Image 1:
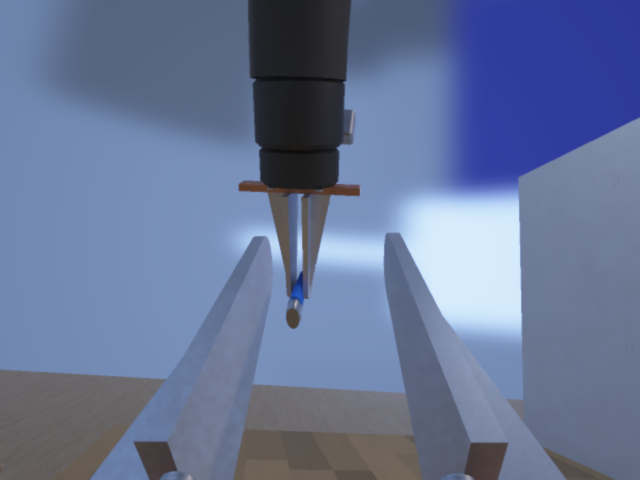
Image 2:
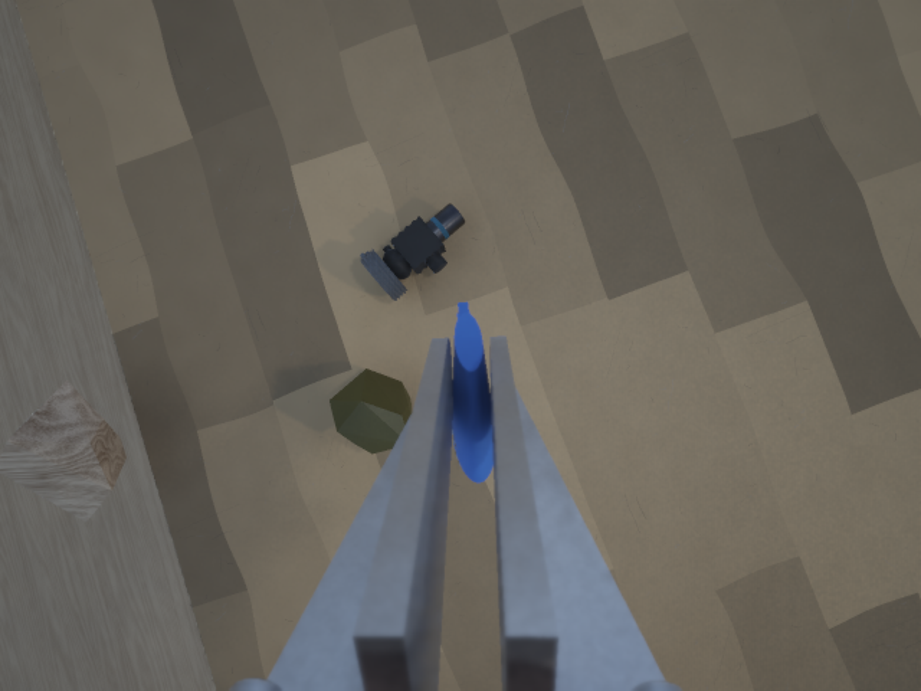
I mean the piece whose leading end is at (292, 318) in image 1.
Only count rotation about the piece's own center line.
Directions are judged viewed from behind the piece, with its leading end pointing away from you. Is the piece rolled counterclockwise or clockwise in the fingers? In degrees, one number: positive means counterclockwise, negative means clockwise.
5
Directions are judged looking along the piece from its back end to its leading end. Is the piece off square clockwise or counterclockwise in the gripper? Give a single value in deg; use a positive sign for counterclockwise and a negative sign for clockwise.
5
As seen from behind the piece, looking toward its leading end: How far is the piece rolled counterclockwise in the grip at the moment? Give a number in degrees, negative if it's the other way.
5
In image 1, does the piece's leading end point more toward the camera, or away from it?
toward
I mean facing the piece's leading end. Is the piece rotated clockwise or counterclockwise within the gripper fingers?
clockwise
